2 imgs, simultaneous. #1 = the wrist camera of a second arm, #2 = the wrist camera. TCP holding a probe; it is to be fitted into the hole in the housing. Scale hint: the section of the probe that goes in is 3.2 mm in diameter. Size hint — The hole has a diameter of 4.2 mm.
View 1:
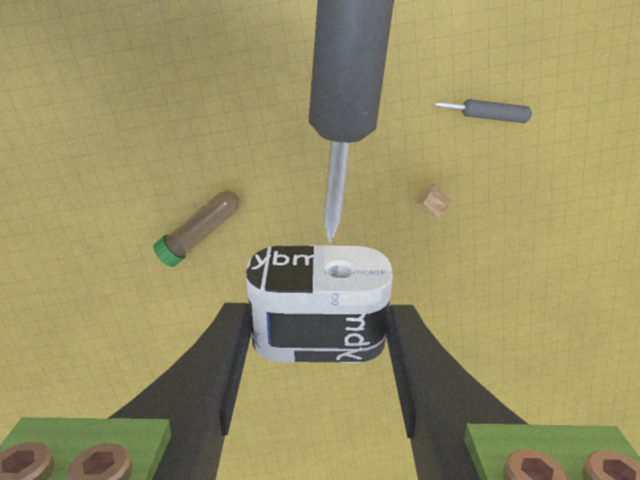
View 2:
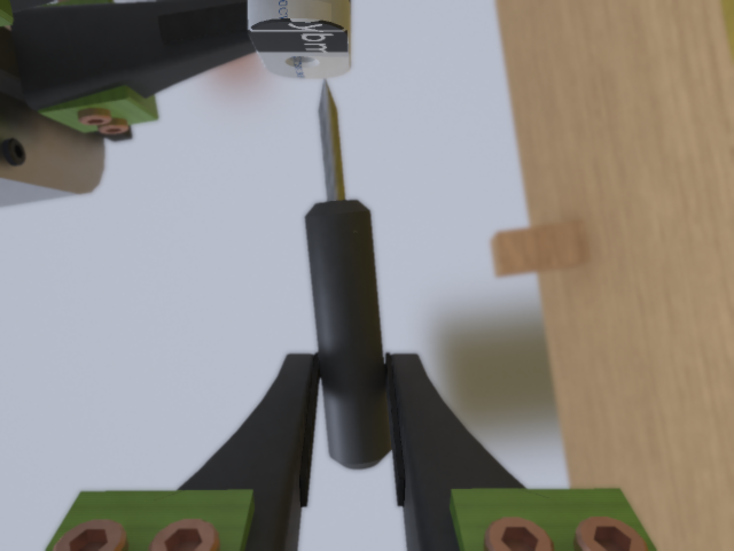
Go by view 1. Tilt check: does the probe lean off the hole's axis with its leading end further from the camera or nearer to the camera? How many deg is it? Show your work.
If it were straight, the probe would be seen about 58° from end-on
It's seen about 63° from end-on
Its rear end leans 63 - 58 = 5° further from the camera, so its leading end points nearer to the camera
Answer: nearer, 5 degrees
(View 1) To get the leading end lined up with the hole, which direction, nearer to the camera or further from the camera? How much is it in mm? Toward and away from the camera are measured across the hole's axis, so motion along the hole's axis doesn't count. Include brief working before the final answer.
View 1: leading end at [329, 242], hole at [339, 269]
View 2: leading end at [324, 78], hole at [302, 62]
Let g be the gap along the axis, d the offset away from view 1's camera, and s the offset to the right in view 1
s ≈ -1.9 mm
In view 1 it looks 4.6 mm out along the axis: 0.82 g + 0.58 d + 0.01 s = 4.6
In view 2 it looks 3.5 mm across the axis (right is positive): 1.0 d + 0.06 s = 3.5
Solving: g = 3.1 mm, d = 3.6 mm
Answer: nearer, 3.6 mm
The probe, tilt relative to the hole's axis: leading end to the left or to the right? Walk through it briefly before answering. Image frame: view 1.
Leading end at [329, 242]
30 mm back along its center line: [348, 64]
If it were straight, that would be at [333, 66]
The difference has a component of 14.8 px to the right
At about 6.8 px/mm, that's 14.8 / 6.8 = 2.2 mm
Its rear end leans asin(2.2 / 30) = 4° that way, so its leading end points to the left
Answer: left
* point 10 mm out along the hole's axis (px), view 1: [341, 218]
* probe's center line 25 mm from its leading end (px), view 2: [339, 238]
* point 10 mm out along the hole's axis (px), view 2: [302, 125]
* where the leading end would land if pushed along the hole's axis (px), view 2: [324, 58]
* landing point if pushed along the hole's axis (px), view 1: [329, 257]
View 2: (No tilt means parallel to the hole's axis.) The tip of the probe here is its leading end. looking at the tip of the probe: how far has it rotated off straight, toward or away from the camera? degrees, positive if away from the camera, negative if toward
-4°
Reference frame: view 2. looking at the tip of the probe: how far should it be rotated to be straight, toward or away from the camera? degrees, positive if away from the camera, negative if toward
+4°
